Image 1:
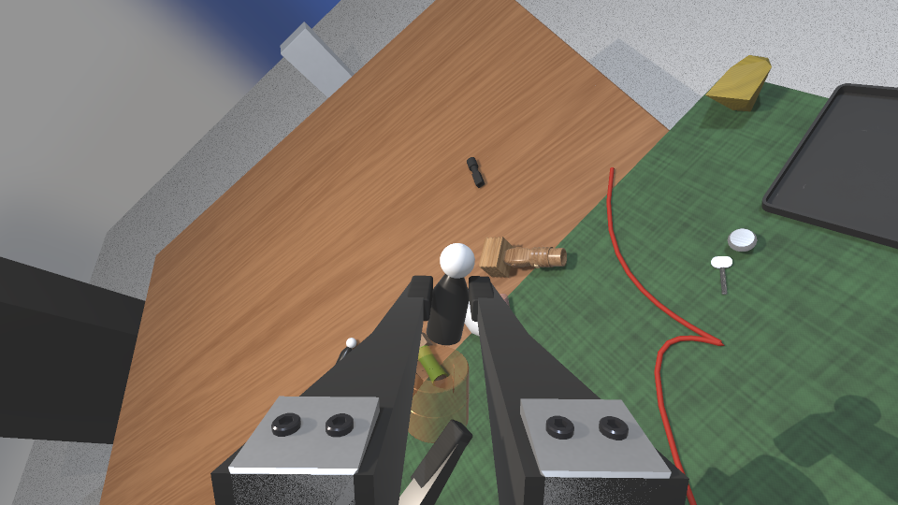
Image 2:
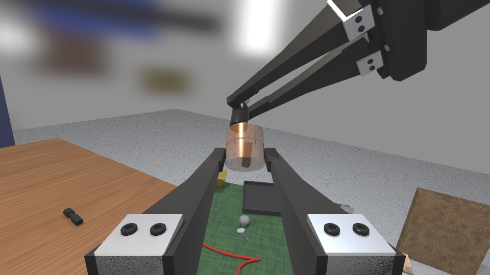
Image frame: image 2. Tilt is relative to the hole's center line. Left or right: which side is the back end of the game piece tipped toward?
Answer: Right
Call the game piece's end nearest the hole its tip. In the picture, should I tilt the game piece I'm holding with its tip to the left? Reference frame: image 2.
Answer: No
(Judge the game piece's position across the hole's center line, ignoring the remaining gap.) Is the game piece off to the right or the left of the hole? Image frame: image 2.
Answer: It's off to the left.
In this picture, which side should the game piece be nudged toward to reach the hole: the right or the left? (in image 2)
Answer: It should be nudged toward the right.
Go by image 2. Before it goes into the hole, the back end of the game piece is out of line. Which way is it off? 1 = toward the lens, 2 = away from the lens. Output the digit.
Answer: 2
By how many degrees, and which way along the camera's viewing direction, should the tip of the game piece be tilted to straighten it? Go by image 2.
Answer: 8° away from the camera
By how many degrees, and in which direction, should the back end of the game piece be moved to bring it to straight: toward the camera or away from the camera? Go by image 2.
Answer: 8°, toward the camera
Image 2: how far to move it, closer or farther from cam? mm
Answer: closer, 9.4 mm
